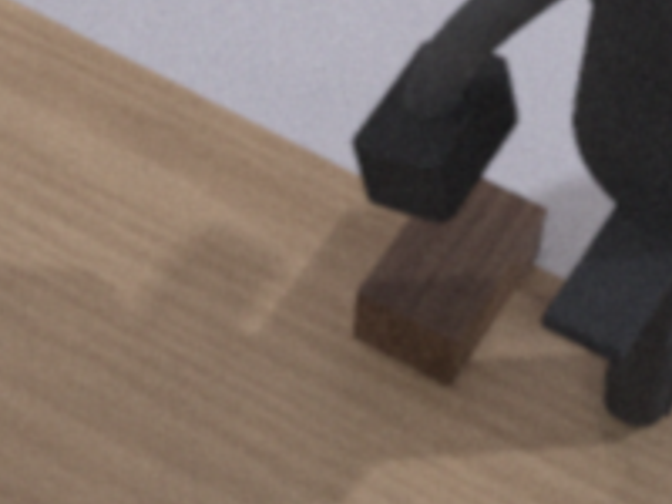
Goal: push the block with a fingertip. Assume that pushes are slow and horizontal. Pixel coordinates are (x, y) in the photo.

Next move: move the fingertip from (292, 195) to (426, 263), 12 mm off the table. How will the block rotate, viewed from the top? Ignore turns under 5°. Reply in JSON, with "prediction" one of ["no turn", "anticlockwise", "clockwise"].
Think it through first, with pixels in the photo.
In the photo, it goes mostly right.
The center of mass is at (450, 272).
The push's line passes through the center of mass.
Pushing right, through the center of mass, slides it with almost no turn.
Answer: {"prediction": "no turn"}
